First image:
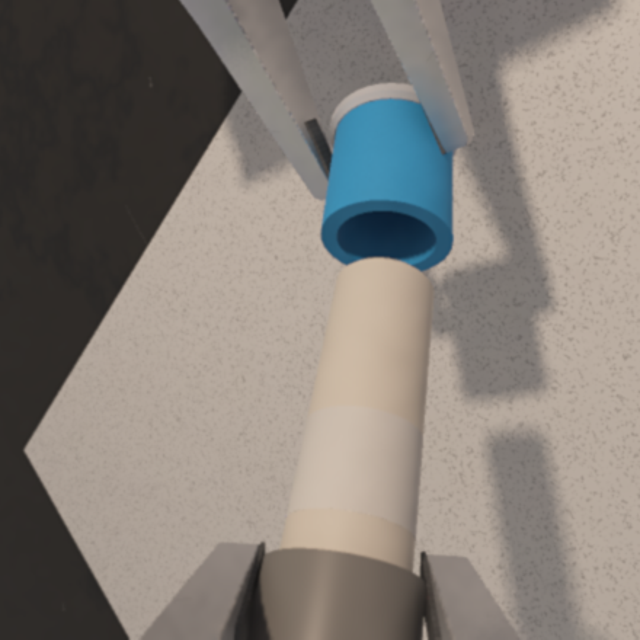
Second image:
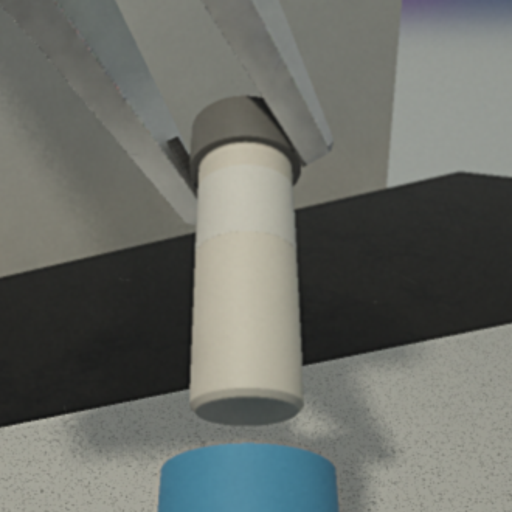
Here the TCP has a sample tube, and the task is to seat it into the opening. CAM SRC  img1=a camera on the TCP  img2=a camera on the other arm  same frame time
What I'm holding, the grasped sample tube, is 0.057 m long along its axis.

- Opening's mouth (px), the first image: (386, 240)
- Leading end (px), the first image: (385, 285)
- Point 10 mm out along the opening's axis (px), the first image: (383, 285)
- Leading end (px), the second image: (246, 412)
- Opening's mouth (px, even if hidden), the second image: (248, 474)
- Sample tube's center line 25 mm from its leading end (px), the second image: (246, 273)
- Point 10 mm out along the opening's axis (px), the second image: (248, 410)
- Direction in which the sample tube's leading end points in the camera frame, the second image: [0.01, 0.85, -0.52]
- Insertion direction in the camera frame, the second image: [0.00, 0.79, -0.61]
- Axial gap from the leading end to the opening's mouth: 9.8 mm
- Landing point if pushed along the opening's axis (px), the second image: (246, 475)
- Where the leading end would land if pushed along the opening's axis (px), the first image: (388, 241)
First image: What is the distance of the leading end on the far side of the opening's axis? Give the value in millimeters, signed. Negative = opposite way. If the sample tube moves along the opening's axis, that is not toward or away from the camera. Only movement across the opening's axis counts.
+0.2
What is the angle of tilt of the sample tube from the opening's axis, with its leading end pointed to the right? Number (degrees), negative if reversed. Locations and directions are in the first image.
+3
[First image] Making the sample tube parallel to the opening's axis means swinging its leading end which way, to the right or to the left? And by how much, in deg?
3 deg left
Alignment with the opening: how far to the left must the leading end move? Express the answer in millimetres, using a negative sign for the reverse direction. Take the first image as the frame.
+0.4
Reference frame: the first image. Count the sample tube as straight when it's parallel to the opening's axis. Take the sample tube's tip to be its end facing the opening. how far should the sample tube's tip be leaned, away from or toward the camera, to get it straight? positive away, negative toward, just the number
-5°
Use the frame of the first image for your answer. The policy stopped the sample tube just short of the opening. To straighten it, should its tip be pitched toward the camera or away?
Its tip should be pitched toward the camera.
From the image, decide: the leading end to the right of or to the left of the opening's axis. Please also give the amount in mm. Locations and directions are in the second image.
0.2 mm left
